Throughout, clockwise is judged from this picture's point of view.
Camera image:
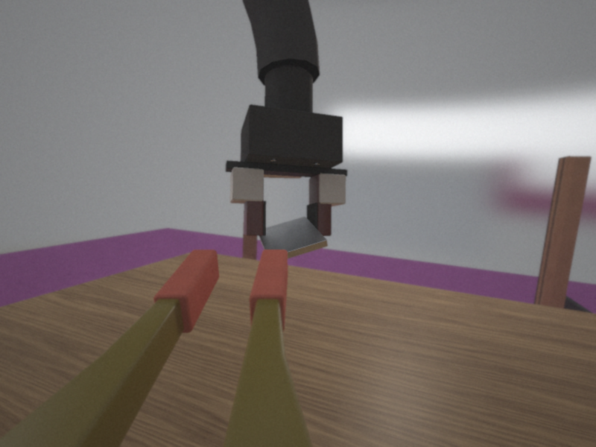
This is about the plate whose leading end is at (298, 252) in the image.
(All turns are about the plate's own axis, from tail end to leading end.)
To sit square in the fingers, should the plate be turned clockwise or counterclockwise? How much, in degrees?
Clockwise, 18°
